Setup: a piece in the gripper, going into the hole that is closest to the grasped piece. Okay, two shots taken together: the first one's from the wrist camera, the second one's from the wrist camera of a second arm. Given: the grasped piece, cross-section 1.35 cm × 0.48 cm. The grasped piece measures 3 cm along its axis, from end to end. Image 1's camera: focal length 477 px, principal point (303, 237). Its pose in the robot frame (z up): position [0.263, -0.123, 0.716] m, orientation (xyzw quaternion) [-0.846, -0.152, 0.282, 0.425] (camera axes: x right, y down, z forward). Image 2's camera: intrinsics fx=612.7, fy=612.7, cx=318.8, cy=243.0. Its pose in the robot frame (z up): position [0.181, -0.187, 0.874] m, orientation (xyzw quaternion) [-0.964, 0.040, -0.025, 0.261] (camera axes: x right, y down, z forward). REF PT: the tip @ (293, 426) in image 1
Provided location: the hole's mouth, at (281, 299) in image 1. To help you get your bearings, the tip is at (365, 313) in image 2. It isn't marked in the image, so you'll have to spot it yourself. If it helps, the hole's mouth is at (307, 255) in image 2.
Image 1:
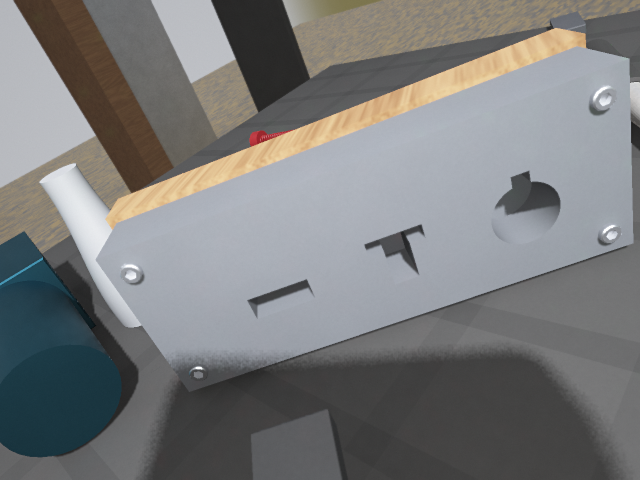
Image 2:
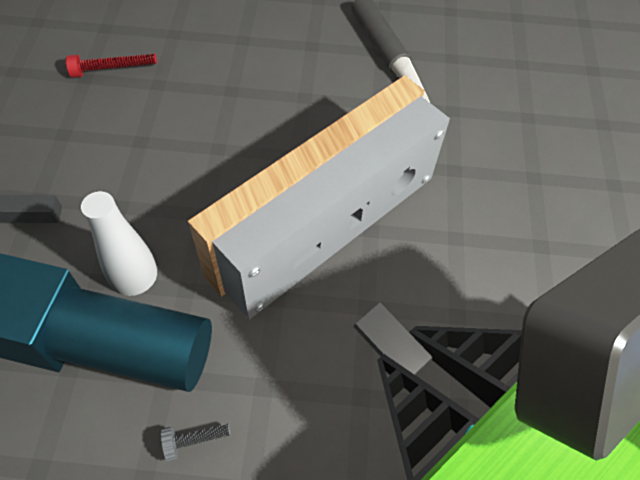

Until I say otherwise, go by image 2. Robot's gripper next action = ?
Swing the piece's back end 7.4° to the near side, pivoting on its tip. Move the piece 1.2 mm to the near side. Then guide it straight in.
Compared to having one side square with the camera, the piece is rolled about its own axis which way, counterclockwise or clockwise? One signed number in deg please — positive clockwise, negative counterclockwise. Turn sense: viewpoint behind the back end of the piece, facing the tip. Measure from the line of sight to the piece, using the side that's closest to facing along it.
+20.8
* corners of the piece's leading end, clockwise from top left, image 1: (255, 432), (325, 409), (331, 420), (263, 443)
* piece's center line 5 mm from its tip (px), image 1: (297, 454)
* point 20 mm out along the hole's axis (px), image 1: (285, 361)
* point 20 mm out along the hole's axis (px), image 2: (340, 288)
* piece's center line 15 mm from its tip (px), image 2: (392, 342)
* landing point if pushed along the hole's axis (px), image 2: (308, 256)
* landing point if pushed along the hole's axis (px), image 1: (285, 302)
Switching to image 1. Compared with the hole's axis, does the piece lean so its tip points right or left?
left
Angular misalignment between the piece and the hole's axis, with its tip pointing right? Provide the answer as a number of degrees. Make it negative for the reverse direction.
-3.2
